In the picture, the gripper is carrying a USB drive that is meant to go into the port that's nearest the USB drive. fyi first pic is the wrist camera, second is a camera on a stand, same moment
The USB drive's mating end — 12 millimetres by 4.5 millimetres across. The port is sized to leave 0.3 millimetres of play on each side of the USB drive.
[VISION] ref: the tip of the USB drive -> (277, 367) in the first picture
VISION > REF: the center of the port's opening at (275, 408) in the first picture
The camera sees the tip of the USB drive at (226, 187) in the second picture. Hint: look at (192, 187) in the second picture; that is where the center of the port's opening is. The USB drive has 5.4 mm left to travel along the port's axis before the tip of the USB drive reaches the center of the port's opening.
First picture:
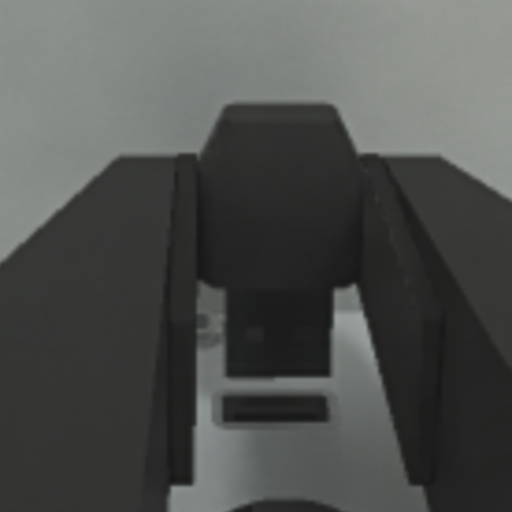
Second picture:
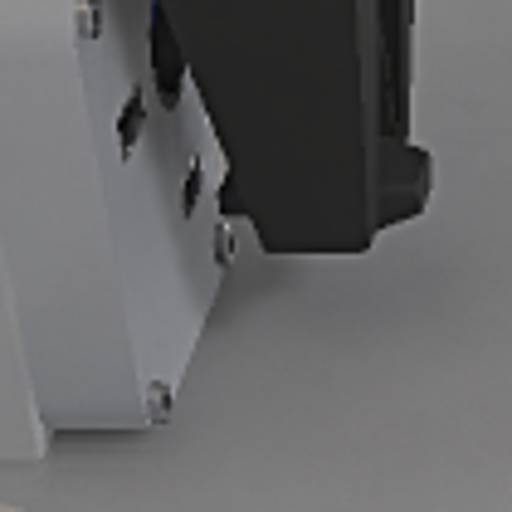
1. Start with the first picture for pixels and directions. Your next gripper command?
It's lined up and straight, so slide it straight in.
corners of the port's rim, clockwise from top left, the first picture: (221, 395), (327, 395), (332, 422), (221, 422)
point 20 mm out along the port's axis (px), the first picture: (278, 251)
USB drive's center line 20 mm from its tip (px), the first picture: (279, 206)
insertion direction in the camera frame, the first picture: [0.00, 0.97, 0.25]
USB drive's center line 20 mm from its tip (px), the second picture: (354, 183)
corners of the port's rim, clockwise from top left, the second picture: (198, 153), (203, 182), (186, 221), (181, 193)
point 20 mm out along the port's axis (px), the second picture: (320, 184)
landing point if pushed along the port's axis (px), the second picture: (191, 187)
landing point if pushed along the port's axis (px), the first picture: (276, 409)

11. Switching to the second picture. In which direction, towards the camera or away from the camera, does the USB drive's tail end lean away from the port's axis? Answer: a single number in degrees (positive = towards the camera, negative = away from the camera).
-0.3
